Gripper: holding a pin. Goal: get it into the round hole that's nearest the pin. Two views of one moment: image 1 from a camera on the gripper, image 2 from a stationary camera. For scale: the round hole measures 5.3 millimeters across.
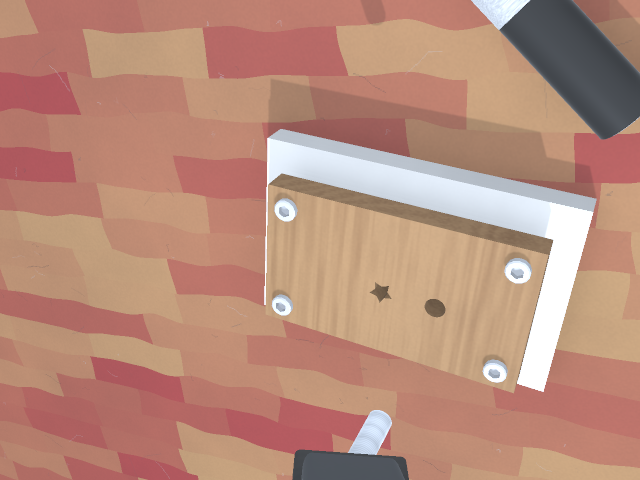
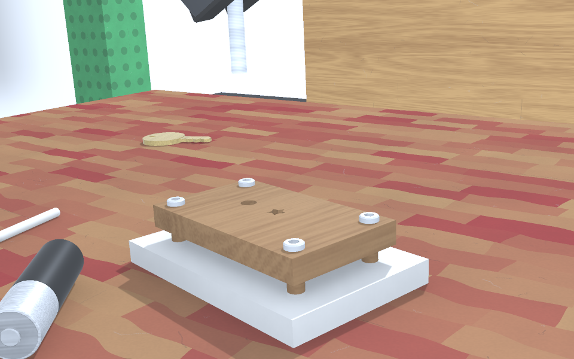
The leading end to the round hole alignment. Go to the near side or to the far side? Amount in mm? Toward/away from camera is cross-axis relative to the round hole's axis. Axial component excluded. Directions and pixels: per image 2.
0.9 mm to the near side
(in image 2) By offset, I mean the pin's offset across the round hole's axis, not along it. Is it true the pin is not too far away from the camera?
No
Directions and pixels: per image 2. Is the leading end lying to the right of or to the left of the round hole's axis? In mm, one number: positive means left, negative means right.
0.2
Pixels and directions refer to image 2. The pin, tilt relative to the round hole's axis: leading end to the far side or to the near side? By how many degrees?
0°
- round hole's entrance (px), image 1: [434, 308]
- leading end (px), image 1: [380, 419]
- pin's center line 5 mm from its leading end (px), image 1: [371, 436]
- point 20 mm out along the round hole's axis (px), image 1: [410, 354]
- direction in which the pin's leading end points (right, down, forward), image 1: [0.41, -0.44, 0.80]
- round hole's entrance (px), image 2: [248, 202]
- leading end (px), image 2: [239, 72]
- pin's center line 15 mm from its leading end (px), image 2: [236, 23]
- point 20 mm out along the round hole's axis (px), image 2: [244, 142]
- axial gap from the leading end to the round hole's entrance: 42.1 mm
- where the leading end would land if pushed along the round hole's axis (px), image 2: [247, 201]
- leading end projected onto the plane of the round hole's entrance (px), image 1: [438, 310]
